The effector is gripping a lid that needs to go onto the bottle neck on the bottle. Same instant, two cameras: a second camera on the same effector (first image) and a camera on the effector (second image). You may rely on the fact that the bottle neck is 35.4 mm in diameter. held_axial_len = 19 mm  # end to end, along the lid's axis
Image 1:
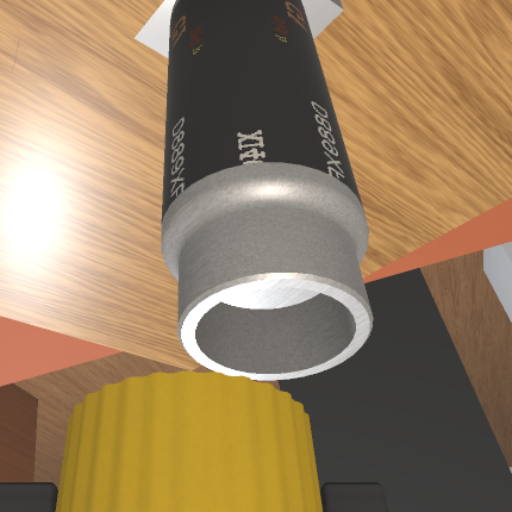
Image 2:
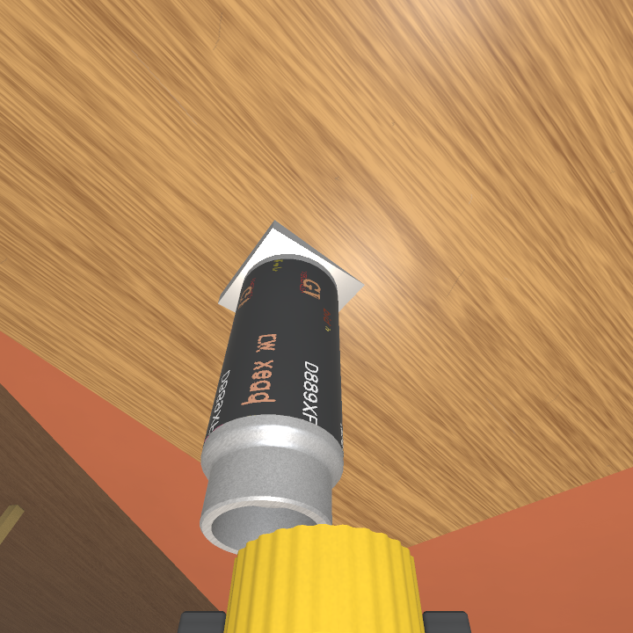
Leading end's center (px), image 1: [189, 428]
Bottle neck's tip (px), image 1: [274, 334]
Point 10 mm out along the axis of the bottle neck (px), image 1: [281, 390]
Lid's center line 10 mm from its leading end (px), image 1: [189, 494]
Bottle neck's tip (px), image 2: [266, 532]
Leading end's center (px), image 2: [324, 567]
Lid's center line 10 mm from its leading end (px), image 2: [324, 616]
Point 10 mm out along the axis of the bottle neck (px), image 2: [262, 572]
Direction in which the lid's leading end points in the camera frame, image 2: [0.00, -0.63, 0.78]
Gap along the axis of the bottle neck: 12.2 mm
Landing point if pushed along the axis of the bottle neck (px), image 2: [324, 516]
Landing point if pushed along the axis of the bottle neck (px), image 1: [189, 360]

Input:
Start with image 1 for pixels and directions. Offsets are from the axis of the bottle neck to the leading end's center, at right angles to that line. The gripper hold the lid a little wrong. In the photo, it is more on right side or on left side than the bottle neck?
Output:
Left side

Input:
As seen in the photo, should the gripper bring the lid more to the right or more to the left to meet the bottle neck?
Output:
It should bring it more to the right.

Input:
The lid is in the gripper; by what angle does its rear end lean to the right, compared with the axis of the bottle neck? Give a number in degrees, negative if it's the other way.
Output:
0

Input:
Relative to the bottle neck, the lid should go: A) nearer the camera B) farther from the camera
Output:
A

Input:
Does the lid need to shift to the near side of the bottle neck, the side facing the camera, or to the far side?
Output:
near

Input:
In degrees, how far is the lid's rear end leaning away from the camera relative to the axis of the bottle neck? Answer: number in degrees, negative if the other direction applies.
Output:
1

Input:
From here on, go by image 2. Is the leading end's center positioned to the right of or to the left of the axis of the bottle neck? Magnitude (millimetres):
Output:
14.9 mm right

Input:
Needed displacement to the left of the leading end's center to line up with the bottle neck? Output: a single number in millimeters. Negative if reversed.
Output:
14.9
